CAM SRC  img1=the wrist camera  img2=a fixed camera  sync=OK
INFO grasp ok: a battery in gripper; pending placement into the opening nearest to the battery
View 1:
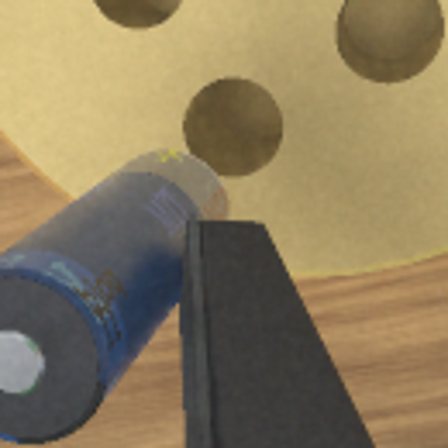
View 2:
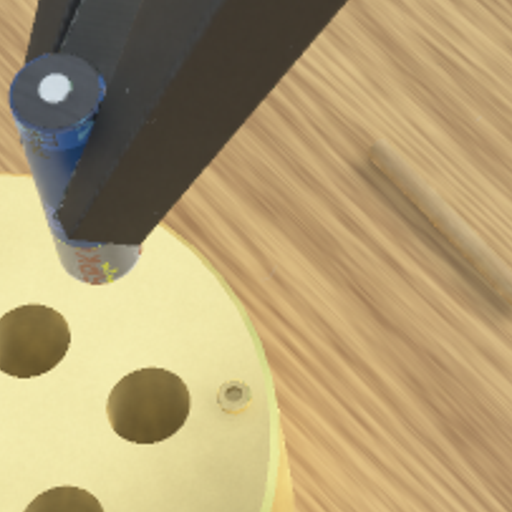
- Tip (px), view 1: (168,210)
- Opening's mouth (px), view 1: (232,128)
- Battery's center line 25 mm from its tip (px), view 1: (107,269)
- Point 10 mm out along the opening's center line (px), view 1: (224,138)
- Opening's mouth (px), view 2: (148,405)
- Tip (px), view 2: (100,247)
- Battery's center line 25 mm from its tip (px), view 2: (79,174)
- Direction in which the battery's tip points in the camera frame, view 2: [0.00, 0.54, 0.84]
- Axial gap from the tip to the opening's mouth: 58.9 mm
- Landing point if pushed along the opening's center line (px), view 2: (147,404)
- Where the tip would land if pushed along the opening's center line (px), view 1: (234,127)
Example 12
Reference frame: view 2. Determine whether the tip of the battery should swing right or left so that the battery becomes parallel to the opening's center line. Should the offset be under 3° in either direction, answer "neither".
neither
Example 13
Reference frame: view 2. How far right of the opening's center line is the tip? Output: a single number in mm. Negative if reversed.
-0.2
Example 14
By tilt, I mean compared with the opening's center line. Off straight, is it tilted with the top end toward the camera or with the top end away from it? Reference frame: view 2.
Top toward
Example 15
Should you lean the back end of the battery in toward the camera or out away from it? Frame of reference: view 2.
away
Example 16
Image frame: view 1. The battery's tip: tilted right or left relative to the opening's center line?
Right
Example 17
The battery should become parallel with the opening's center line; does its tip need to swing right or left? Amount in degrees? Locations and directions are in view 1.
2.8° left
